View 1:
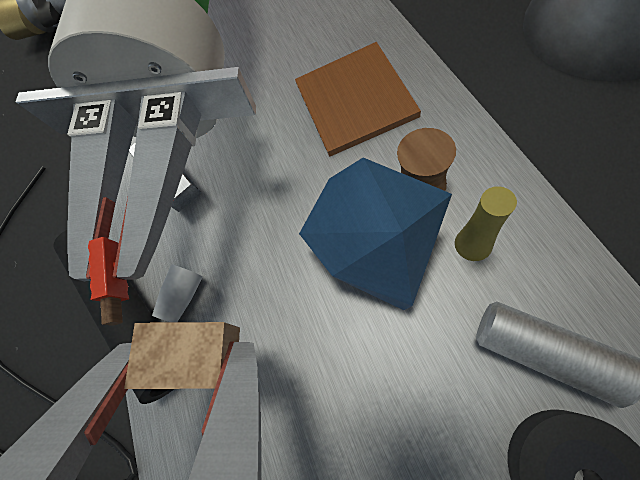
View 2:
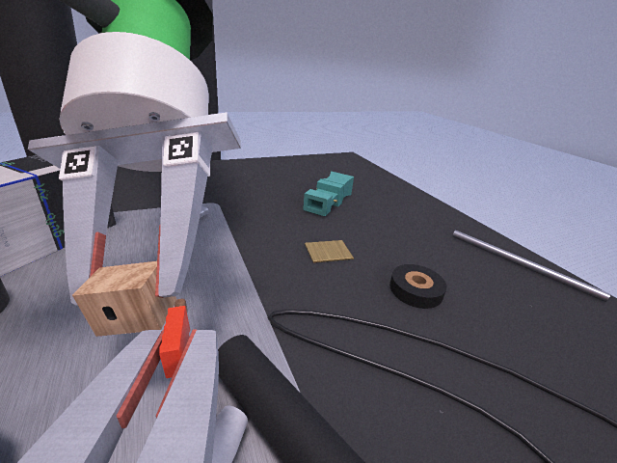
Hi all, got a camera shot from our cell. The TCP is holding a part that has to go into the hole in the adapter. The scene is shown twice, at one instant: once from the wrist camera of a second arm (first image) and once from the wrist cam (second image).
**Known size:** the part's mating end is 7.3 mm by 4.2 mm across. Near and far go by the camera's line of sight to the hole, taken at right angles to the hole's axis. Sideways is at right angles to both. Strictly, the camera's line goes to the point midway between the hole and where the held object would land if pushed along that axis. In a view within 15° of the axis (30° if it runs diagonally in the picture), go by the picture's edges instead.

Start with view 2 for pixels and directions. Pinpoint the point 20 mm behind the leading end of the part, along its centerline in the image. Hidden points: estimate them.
(176, 338)
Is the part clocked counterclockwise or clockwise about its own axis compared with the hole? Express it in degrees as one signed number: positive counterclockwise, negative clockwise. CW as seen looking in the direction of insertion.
-7.4
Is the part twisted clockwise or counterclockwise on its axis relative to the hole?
Clockwise
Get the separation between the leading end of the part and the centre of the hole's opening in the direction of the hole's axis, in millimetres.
1
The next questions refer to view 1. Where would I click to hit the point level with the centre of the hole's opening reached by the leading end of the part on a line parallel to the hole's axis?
(112, 325)
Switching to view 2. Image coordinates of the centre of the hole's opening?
(109, 313)
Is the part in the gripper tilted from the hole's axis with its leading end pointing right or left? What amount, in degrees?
9.8° left
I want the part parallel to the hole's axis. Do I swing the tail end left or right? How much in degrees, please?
9.8° left
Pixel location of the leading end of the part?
(181, 305)
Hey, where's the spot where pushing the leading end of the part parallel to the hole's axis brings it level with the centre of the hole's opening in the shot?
(182, 304)
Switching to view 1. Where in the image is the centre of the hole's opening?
(200, 325)
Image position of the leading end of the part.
(112, 323)
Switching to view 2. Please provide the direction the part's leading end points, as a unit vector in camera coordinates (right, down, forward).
[-0.24, -0.41, 0.88]
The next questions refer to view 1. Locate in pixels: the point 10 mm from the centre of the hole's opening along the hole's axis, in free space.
(203, 297)
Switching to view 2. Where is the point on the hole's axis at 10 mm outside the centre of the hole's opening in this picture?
(96, 330)
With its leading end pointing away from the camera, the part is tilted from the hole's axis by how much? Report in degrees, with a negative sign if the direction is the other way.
10.4
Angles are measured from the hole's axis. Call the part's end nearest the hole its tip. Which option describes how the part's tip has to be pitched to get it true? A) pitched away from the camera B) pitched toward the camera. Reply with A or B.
B
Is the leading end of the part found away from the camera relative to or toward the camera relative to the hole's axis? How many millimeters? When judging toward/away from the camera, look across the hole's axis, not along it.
23 mm toward
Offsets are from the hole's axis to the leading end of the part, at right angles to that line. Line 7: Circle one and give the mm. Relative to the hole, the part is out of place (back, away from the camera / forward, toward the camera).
Forward, toward the camera, 23 mm
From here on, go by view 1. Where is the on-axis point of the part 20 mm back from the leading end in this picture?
(108, 272)
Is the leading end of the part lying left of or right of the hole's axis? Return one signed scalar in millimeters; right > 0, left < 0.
-29
